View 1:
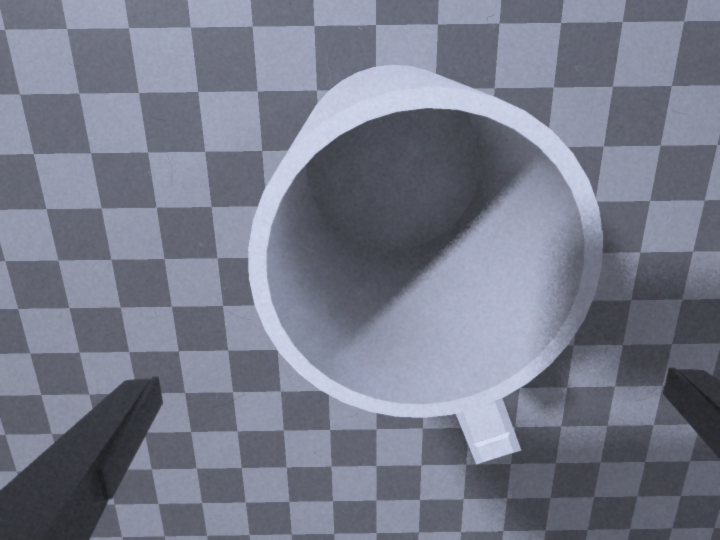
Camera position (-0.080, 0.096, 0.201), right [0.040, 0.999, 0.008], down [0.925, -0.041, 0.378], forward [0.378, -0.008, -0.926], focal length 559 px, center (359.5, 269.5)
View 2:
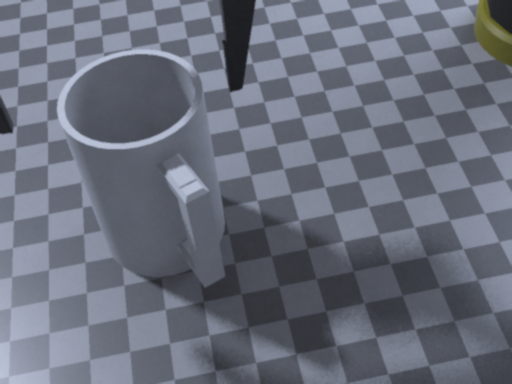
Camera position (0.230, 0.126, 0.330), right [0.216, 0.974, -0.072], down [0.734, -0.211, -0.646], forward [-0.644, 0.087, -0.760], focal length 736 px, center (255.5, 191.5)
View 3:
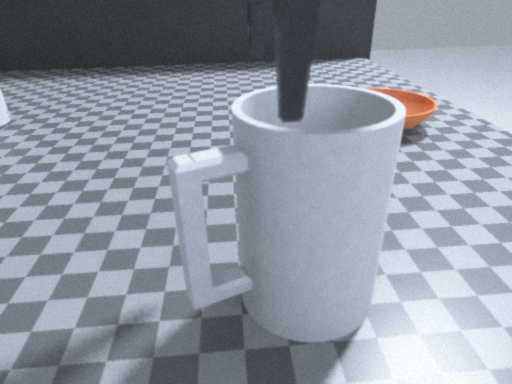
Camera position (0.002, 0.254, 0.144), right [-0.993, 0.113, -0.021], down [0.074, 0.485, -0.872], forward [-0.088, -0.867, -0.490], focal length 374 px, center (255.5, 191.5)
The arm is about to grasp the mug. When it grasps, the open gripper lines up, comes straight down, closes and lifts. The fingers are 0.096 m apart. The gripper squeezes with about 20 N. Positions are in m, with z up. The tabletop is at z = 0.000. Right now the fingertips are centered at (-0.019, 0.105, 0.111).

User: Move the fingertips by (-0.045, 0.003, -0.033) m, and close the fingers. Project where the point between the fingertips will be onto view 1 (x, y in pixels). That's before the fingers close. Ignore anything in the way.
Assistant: (409, 117)

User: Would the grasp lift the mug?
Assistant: No

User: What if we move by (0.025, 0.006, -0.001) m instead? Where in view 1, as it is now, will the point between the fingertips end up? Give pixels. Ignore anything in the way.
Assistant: (440, 481)

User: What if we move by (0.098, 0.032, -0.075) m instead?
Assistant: (479, 487)

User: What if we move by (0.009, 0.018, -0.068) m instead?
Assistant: (451, 282)

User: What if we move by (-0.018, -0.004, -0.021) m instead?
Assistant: (384, 258)
